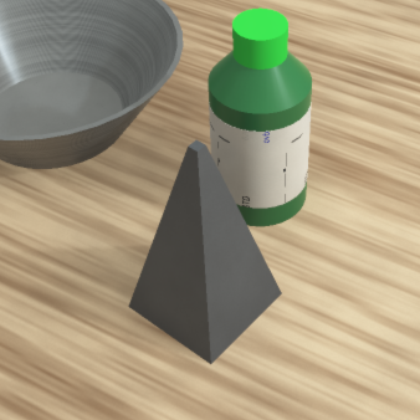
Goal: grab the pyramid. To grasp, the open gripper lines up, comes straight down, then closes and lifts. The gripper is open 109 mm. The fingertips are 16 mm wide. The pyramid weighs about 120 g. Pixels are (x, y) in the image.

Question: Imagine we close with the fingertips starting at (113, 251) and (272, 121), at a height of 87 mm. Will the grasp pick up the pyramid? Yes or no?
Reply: Yes
